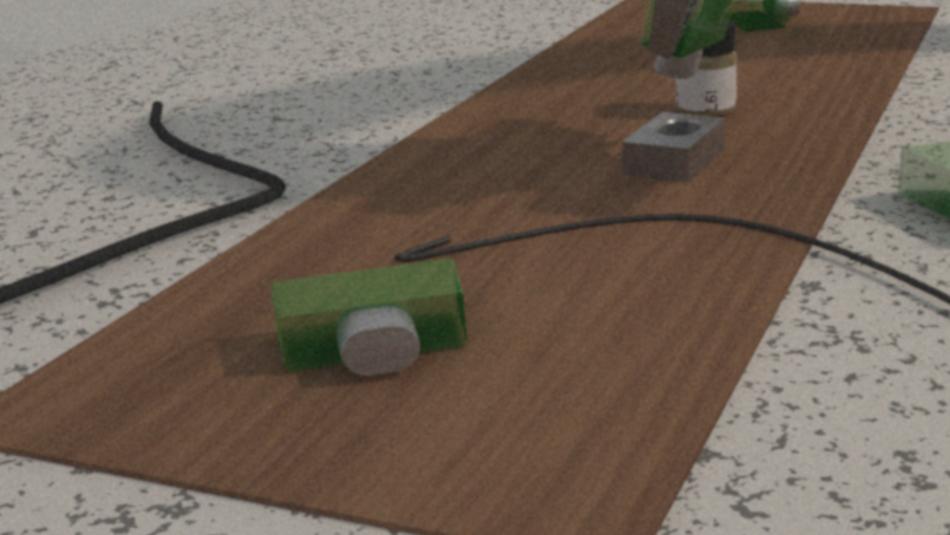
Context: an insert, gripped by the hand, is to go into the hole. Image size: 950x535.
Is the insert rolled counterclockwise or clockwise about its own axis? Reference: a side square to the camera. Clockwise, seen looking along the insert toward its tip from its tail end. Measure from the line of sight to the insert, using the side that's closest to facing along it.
clockwise
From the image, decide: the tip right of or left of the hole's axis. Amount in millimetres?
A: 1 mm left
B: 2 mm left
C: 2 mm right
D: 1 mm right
B
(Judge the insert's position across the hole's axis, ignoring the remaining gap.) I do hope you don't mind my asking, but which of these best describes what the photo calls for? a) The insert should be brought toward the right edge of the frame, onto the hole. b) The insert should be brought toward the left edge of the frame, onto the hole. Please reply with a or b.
a
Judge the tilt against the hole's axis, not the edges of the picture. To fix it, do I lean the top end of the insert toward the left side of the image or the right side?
Left side
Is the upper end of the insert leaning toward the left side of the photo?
No
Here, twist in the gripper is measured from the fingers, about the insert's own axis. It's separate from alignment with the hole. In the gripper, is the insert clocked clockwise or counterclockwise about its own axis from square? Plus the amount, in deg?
2 degrees clockwise
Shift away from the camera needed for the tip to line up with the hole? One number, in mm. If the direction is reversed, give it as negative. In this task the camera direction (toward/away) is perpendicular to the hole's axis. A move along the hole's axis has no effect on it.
-1
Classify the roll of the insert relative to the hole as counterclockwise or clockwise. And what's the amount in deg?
0 degrees
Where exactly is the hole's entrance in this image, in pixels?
[679, 127]
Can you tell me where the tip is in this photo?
[675, 71]
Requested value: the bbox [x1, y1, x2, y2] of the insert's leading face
[654, 63, 694, 79]
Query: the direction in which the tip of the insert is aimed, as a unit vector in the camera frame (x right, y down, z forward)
[-0.23, 0.87, 0.44]
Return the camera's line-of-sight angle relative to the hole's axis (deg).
73
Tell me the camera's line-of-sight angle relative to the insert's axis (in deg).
75
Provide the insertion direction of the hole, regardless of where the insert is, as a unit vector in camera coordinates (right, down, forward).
[0.04, 0.91, 0.42]
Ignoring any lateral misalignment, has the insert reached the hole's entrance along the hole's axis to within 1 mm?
no
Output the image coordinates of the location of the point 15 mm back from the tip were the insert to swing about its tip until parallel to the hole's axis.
[674, 35]
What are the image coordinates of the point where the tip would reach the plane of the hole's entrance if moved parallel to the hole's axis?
[675, 126]
